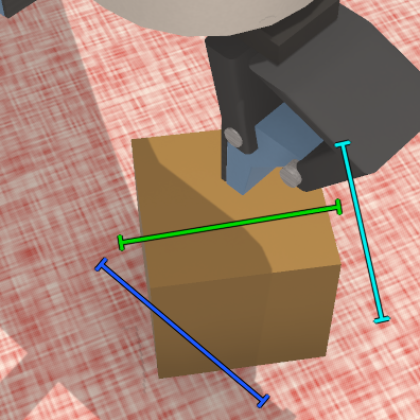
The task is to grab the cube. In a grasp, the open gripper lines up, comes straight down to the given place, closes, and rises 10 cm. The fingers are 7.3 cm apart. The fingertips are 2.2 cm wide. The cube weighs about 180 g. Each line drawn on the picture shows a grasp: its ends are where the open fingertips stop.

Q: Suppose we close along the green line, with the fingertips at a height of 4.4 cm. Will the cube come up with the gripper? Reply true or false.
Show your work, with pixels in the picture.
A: Open fingertips: [120, 242] and [338, 206]
Way in: clear.
The fingers overlap it by 1.4 cm from their tips.
Width at the pads: 5.9 cm
Once gripped, the pads press on it head-on.
Weight: about 180 g
Center of mass: [230, 250], 0.1 cm horizontally from the middle of where it's gripped
The pads can hold that.
Answer: true
